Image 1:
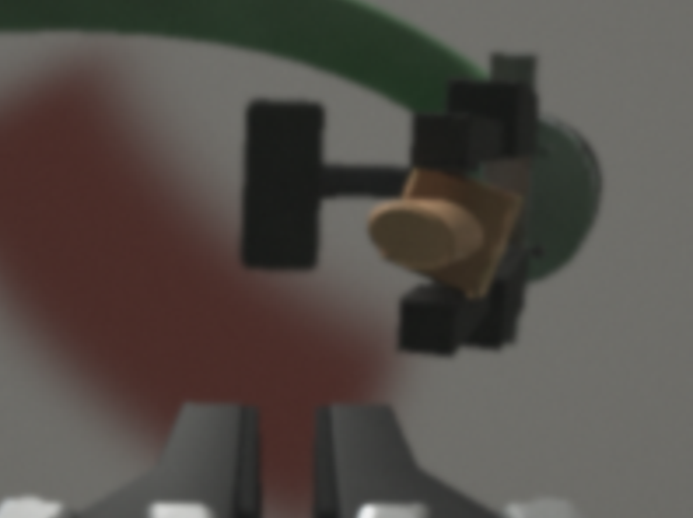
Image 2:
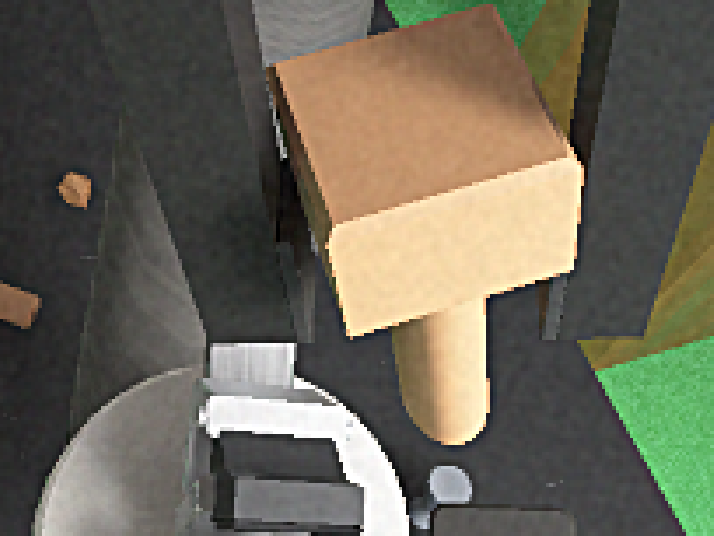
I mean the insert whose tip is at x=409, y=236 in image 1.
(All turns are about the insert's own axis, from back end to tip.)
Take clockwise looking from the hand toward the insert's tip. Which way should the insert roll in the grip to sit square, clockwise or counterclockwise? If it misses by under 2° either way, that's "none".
clockwise
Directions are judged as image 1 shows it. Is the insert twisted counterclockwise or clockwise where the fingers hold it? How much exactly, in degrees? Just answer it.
17.2° clockwise
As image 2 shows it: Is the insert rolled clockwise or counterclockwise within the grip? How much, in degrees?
17.2° counterclockwise
